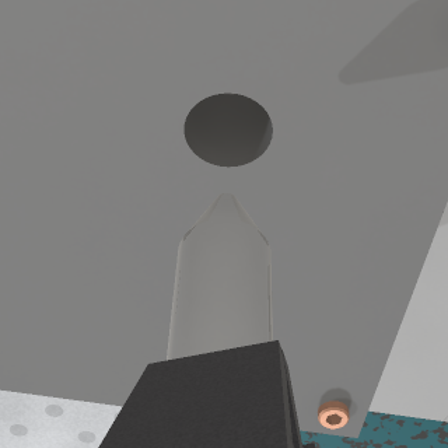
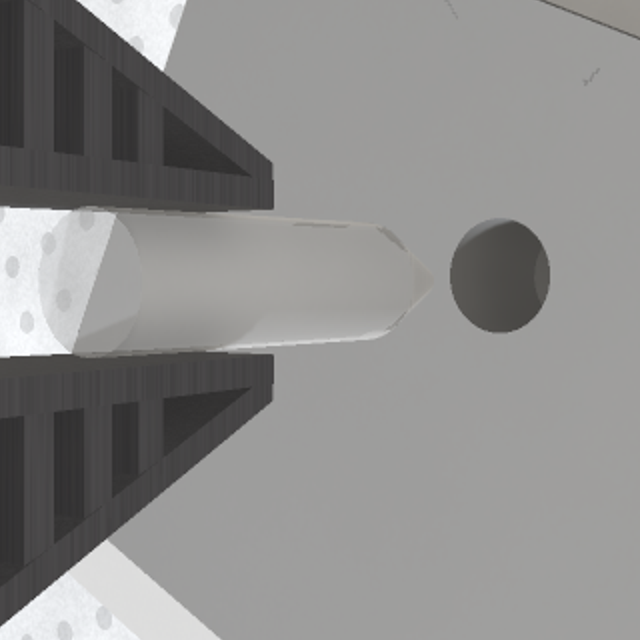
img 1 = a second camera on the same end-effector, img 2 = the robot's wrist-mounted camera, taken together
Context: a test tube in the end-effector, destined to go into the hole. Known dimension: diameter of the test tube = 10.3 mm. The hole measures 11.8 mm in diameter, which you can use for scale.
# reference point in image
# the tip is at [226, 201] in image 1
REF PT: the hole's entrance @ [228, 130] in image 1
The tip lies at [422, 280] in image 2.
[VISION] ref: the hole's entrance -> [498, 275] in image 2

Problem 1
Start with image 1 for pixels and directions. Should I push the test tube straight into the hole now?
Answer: Yes. It's lined up and straight, so guide it straight in.
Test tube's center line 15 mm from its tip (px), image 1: [222, 293]
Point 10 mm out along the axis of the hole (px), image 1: [226, 177]
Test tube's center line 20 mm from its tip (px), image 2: [285, 281]
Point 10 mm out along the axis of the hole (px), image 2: [446, 275]
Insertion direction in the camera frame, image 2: [0.60, 0.00, 0.80]
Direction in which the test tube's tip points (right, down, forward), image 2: [0.59, 0.00, 0.80]
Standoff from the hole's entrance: 14.1 mm
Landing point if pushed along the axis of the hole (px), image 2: [498, 280]
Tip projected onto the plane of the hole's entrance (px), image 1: [229, 134]
